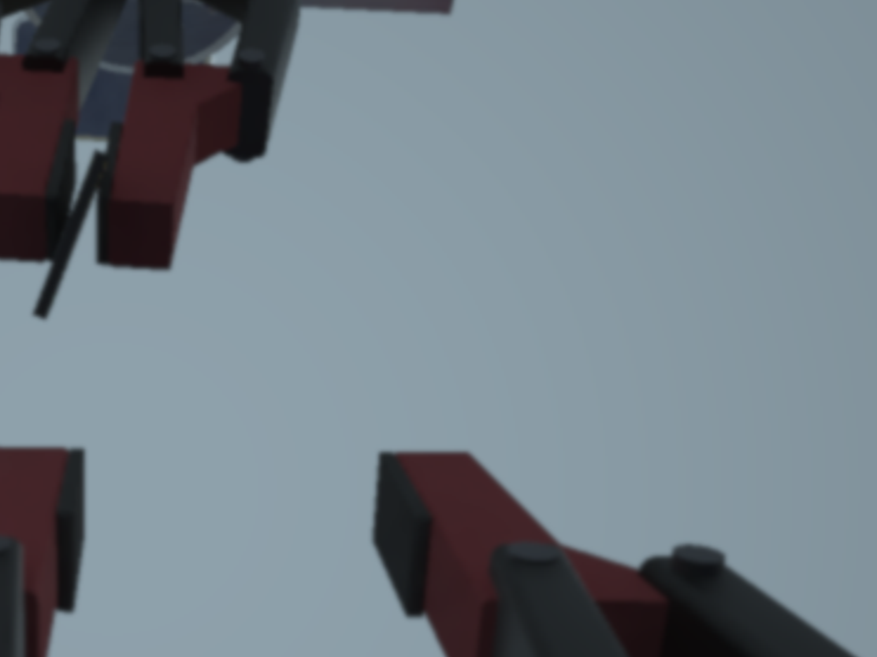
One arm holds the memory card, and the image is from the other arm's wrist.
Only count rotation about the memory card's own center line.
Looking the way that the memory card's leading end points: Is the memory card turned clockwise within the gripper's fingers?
No
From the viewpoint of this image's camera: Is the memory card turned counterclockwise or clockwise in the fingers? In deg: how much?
18° clockwise
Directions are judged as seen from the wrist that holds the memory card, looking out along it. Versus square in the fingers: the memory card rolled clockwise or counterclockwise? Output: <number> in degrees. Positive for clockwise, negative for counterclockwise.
-18
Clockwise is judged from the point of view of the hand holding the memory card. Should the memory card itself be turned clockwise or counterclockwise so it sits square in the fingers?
Clockwise
